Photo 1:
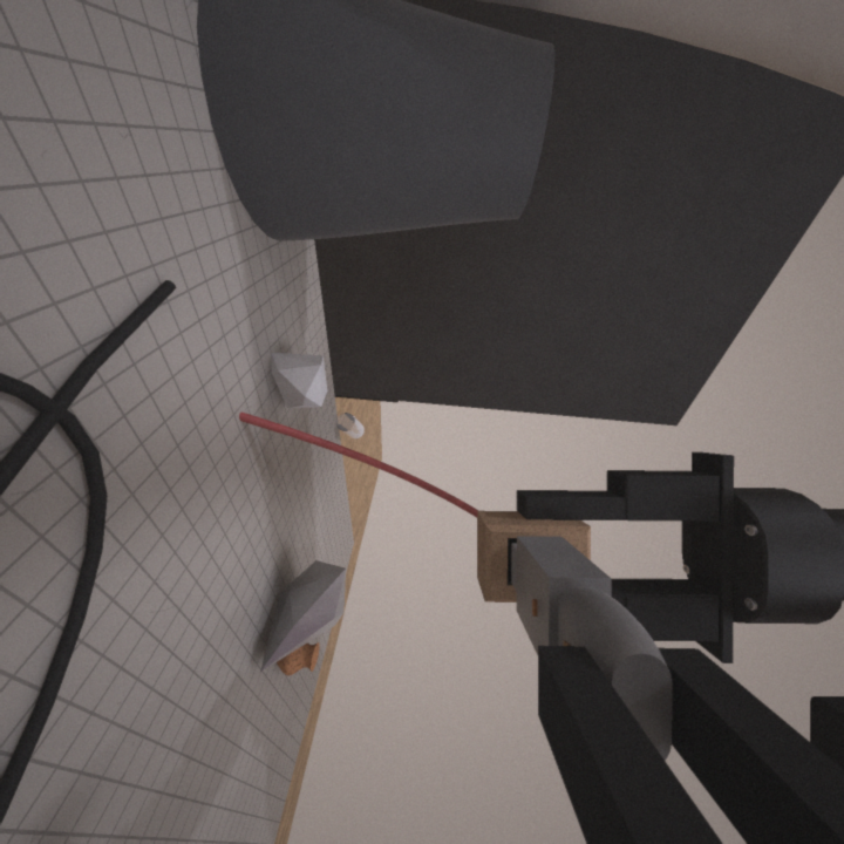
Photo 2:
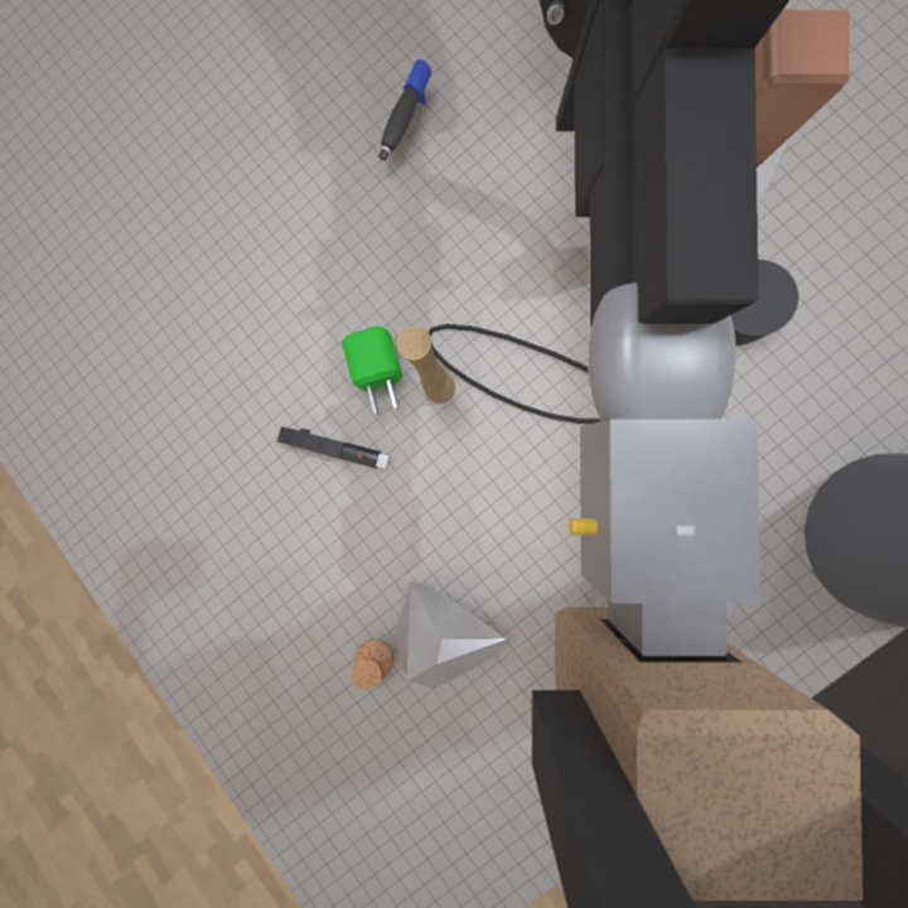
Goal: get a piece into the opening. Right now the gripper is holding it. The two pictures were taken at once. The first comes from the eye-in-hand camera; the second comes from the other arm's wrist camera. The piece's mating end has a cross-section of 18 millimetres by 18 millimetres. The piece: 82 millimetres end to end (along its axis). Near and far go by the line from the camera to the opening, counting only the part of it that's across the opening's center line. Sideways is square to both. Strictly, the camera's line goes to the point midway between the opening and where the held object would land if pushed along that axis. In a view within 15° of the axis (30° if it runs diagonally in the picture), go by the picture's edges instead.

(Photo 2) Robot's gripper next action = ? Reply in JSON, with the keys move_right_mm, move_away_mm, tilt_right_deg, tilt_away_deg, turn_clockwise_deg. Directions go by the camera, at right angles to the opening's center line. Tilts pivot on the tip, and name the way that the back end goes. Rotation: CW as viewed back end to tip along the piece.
{"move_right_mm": 0.2, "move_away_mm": 0.0, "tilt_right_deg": 0, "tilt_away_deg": 0, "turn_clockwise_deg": 0}

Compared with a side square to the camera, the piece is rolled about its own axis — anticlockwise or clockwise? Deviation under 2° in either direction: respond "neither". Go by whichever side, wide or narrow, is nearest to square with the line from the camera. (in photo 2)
anticlockwise
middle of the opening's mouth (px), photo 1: (531, 562)
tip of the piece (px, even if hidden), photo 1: (531, 562)
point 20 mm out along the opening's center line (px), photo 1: (546, 582)
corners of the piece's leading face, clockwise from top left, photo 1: (512, 543), (550, 544), (549, 581), (512, 581)
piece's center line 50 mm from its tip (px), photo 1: (578, 627)
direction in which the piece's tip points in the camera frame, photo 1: [0.02, 0.00, 1.00]
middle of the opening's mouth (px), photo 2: (662, 637)
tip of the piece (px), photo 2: (661, 636)
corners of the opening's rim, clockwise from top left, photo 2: (604, 619), (678, 619), (735, 659), (641, 659)
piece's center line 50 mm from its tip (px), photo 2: (659, 426)
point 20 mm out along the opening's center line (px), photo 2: (661, 552)
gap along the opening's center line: 0 mm
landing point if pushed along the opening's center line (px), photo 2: (661, 637)
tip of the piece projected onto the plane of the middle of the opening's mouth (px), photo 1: (530, 562)
